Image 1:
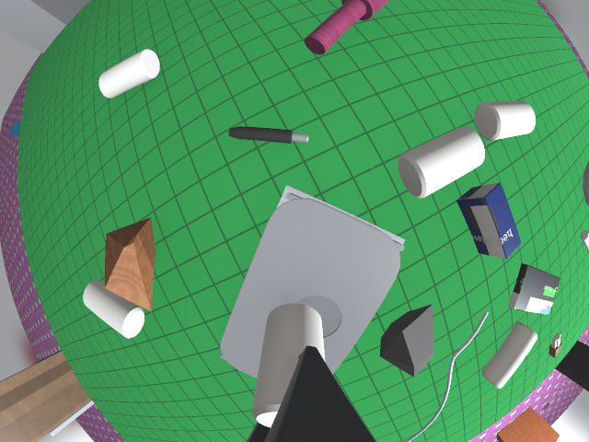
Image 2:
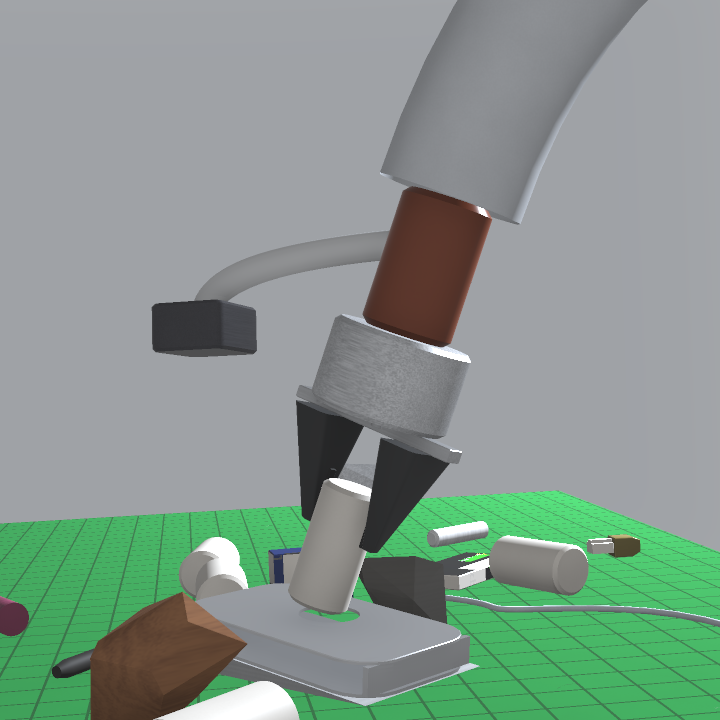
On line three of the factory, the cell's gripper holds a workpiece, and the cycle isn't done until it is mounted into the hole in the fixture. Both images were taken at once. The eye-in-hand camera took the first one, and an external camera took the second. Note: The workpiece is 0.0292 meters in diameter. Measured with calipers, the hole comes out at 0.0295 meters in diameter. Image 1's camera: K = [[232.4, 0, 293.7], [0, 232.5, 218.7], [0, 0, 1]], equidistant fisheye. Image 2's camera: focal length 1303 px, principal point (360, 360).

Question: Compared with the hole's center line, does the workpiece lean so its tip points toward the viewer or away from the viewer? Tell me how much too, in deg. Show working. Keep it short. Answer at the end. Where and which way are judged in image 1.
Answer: Tip at (294, 320)
30 mm back along its center line: (292, 366)
If it were straight, that would be at (285, 354)
The difference has a component of 12.3 px away from the viewer
At about 1.62 px/mm, that's 12.3 / 1.62 = 7.6 mm
Its rear end leans asin(7.6 / 30) = 15° that way, so its tip points toward the viewer
Answer: 15° toward
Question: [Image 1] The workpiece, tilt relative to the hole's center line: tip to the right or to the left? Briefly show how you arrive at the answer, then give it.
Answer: Tip at (294, 320)
30 mm back along its center line: (292, 366)
If it were straight, that would be at (285, 354)
The difference has a component of 8.6 px to the right
At about 2.3 px/mm, that's 8.6 / 2.3 = 3.7 mm
Its rear end leans asin(3.7 / 30) = 7° that way, so its tip points to the left
Answer: Left
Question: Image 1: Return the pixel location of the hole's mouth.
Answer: (315, 318)
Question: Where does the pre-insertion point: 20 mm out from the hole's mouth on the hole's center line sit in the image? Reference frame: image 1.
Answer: (314, 338)
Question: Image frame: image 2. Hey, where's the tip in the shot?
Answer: (316, 603)
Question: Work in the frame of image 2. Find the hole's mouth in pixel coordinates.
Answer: (329, 613)
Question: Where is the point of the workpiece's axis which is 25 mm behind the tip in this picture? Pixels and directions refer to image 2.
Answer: (332, 553)
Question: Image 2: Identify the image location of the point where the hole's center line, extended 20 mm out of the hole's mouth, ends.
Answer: (330, 572)
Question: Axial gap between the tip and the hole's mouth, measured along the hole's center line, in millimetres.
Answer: 7.5 mm
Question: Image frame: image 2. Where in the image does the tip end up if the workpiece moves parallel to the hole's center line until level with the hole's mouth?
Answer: (315, 619)
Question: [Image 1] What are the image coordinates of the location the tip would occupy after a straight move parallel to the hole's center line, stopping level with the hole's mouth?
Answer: (296, 313)
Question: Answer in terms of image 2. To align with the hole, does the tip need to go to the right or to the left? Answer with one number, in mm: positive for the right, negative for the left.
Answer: +6.2
